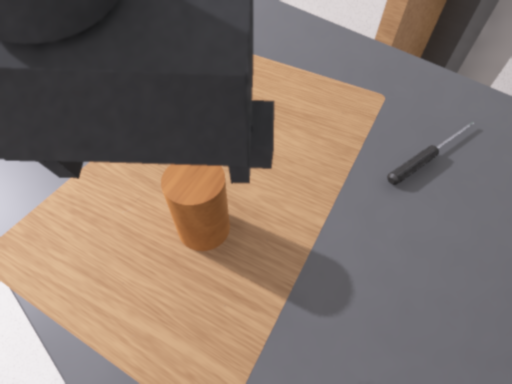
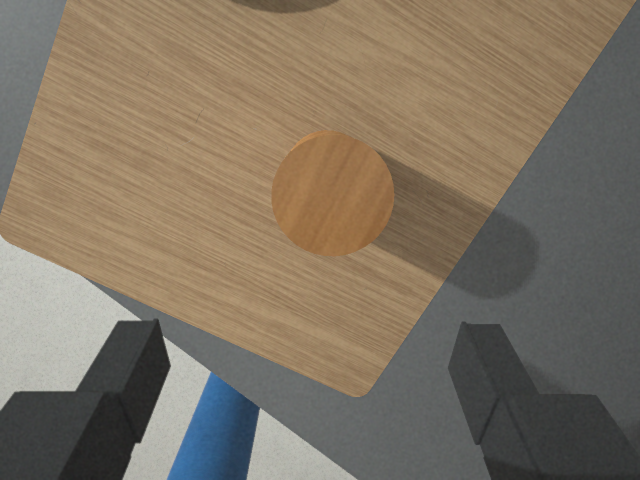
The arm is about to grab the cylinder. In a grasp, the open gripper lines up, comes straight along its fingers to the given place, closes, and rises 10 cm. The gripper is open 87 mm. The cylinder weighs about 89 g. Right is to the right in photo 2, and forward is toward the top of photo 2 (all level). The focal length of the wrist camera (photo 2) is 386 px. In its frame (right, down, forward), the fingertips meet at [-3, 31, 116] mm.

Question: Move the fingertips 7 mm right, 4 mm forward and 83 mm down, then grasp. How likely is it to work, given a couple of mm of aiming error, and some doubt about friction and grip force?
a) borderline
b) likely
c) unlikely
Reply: c

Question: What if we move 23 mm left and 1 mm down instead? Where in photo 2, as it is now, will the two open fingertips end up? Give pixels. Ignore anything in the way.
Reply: [91, 340] and [378, 343]

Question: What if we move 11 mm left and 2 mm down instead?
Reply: [129, 341] and [414, 343]

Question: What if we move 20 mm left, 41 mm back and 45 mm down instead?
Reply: [168, 369] and [365, 370]

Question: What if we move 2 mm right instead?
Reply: [171, 342] and [460, 345]
